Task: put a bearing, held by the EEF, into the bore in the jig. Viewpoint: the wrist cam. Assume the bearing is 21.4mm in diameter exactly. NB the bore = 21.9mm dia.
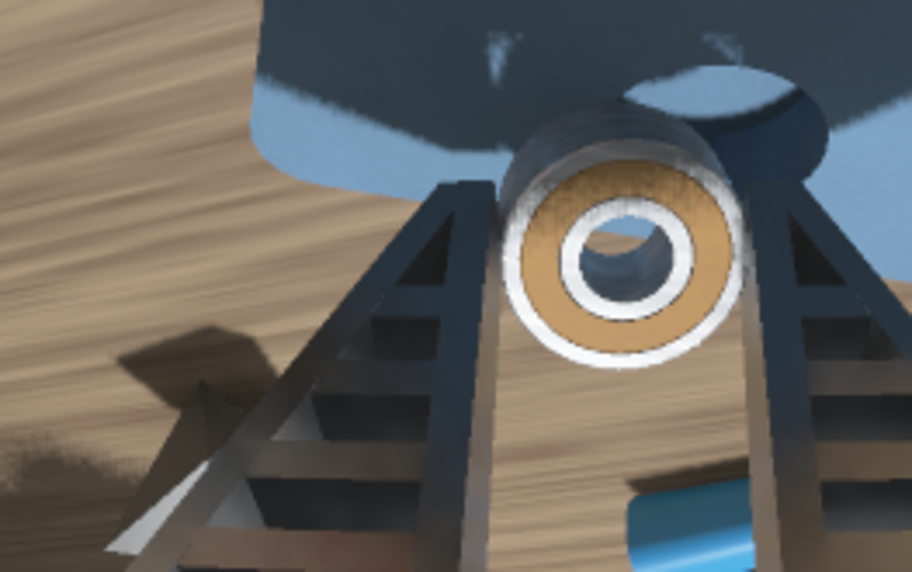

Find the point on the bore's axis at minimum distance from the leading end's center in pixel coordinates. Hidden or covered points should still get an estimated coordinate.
(716, 208)
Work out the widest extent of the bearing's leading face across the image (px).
234 px
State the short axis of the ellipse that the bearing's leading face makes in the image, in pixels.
213 px
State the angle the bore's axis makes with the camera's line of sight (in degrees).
51 deg
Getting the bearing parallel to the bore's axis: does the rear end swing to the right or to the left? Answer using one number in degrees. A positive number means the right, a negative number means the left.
-8
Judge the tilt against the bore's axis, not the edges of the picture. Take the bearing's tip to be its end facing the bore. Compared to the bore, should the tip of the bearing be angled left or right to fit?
Right.
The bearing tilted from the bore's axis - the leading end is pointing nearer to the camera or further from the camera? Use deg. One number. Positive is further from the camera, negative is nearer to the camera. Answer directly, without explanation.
31
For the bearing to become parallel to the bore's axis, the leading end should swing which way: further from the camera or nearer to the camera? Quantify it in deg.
nearer, 31 deg
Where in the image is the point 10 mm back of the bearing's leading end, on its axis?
(626, 259)
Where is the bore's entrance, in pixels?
(712, 144)
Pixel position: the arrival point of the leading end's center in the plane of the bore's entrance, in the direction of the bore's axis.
(613, 149)
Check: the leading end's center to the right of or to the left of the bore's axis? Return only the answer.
left
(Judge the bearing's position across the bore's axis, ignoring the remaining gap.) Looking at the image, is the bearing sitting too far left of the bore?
Yes
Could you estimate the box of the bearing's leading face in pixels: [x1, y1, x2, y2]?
[496, 102, 728, 318]
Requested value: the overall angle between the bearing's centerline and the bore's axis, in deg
32 deg
